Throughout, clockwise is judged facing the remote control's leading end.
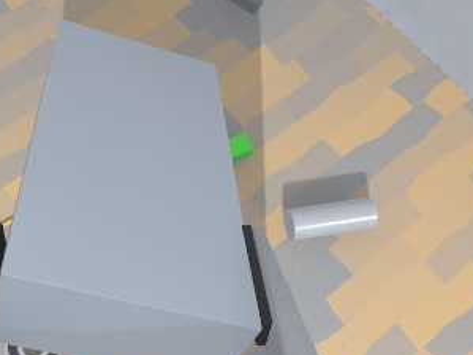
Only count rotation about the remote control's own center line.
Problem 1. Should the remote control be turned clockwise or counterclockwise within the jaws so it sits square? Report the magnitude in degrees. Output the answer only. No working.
clockwise, 17 degrees
